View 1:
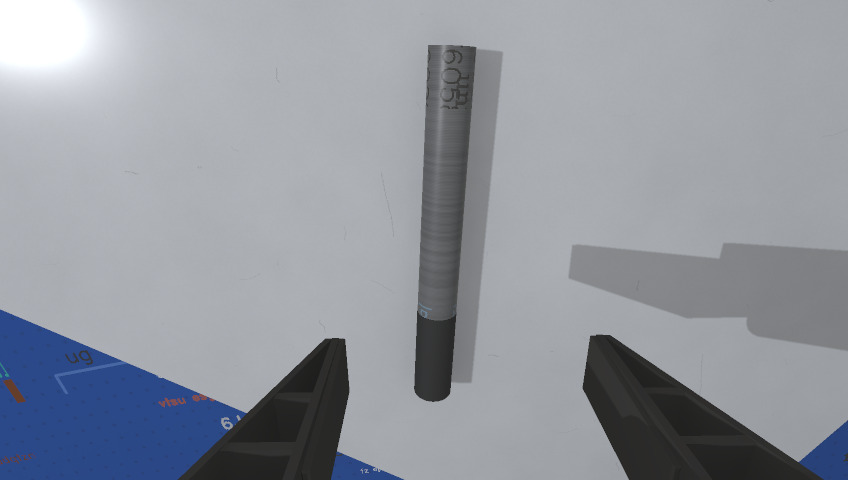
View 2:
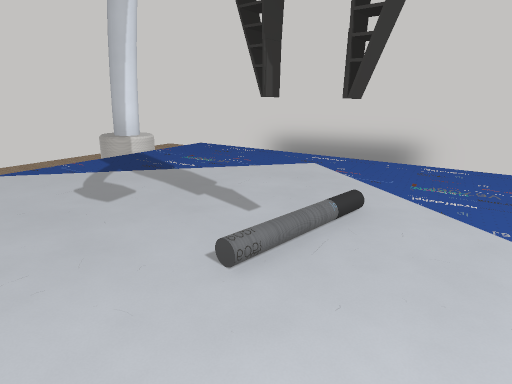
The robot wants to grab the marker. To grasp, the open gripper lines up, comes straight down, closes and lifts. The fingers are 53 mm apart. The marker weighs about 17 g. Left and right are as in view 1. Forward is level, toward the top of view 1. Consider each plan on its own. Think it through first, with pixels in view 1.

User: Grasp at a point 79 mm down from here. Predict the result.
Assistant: Open fingertips: [377, 237] and [514, 236]
Their height above the table: 8 mm
Way in: clear.
The fingers overlap it by 8 mm from their tips.
Width at the pads: 15 mm
Once gripped, the pads press on it head-on.
Weight: about 17 g
Center of mass: [440, 243], 3 mm horizontally from the middle of where it's gripped
The pads can hold that.
Answer: It's held firmly, and lifts cleanly.

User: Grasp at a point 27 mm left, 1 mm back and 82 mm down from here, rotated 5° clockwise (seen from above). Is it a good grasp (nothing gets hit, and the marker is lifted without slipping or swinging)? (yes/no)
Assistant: Open fingertips: [309, 233] and [444, 242]
Their height above the table: 5 mm
Way in: a finger hits the marker at [444, 269].
Answer: no

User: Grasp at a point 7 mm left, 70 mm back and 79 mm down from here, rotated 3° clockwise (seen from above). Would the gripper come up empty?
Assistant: Open fingertips: [366, 383] and [486, 387]
Their height above the table: 8 mm
Way in: clear.
The fingers overlap it by 8 mm from their tips.
Width at the pads: 15 mm
Once gripped, the pads press on it about 5° from head-on.
Weight: about 17 g
Center of mass: [440, 243], 66 mm horizontally from the middle of where it's gripped
The pads can hold that.
Answer: No

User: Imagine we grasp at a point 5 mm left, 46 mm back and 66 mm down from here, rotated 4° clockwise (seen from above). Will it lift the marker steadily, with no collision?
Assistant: Open fingertips: [365, 355] and [498, 360]
Their height above the table: 21 mm
Way in: clear.
Between the pads: nothing. They close 5 mm short of it.
Answer: No.

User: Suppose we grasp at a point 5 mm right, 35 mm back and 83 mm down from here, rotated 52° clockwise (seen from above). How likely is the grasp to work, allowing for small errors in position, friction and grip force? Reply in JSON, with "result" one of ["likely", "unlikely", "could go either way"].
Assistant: Open fingertips: [415, 265] and [491, 351]
Their height above the table: 4 mm
Way in: a finger hits the marker at [428, 266].
Answer: {"result": "unlikely"}

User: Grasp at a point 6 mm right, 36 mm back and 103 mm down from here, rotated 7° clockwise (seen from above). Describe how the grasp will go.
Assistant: Open fingertips: [399, 285] and [511, 295]
Their height above the table: -16 mm
Way in: a finger hits the table at [396, 288].
Answer: A finger hits the table on the way in.

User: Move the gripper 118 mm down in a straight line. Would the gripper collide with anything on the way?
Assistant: Path of the gripper's tip: [466, 363] to [441, 207]
Height above the table: 87 mm to -31 mm
After 87 mm, a finger hits the table at [376, 214].
Answer: Yes.
